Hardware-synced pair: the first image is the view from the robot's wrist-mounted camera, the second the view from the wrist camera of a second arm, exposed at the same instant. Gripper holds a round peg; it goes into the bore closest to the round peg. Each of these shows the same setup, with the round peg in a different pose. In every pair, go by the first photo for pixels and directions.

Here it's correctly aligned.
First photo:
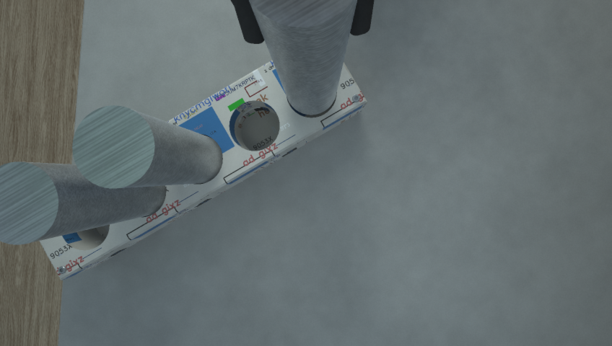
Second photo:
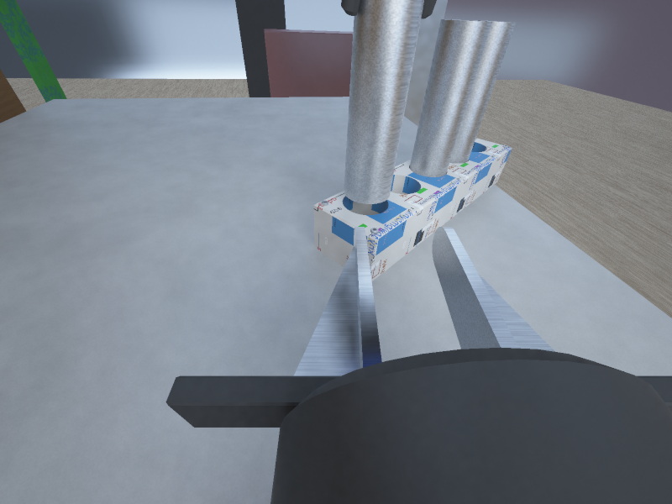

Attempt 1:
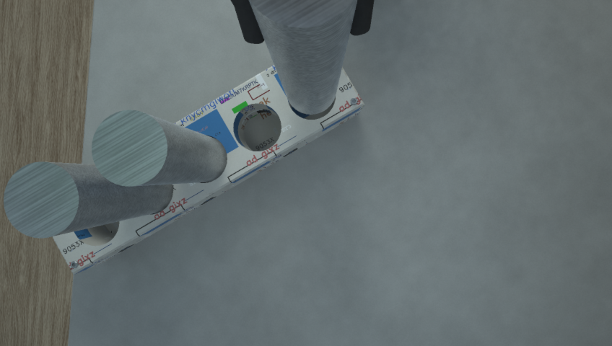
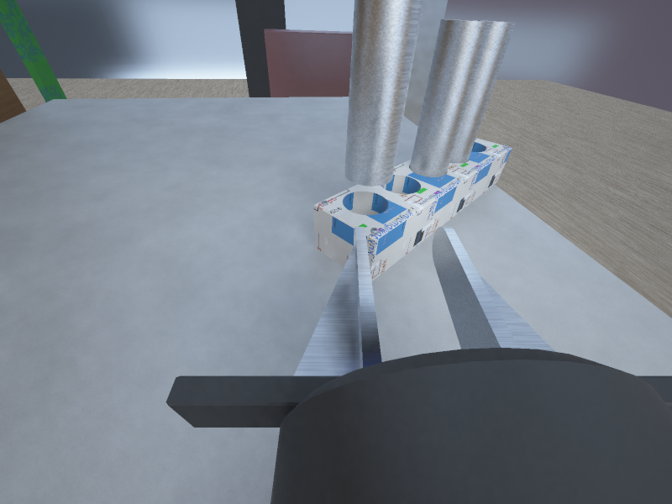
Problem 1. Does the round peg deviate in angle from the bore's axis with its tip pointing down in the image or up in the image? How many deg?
0°

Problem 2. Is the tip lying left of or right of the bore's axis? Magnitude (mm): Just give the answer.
0.0 mm
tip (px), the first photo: (311, 89)
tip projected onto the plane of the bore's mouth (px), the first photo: (311, 96)
